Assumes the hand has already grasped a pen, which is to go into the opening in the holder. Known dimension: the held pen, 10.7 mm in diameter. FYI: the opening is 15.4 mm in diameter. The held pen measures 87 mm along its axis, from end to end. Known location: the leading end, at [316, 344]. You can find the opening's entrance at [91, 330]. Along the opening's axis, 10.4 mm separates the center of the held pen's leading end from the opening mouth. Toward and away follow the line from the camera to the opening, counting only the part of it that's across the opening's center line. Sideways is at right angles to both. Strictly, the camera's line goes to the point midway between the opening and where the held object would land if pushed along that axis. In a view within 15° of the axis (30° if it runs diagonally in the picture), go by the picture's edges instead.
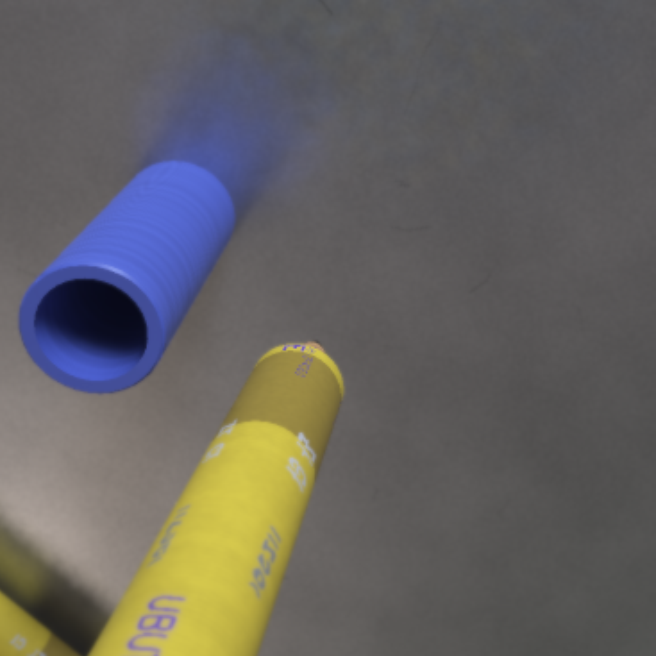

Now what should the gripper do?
Swing the pen's rear end 4 deg right and 5 deg farther from the camera, pivoting on its leading end. Shift the pen 26.5 mm left and 18.5 mm farther from the camera. Then push it straight in.
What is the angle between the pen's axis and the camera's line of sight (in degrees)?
23
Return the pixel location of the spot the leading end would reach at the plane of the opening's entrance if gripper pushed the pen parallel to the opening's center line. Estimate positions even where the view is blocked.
[326, 308]
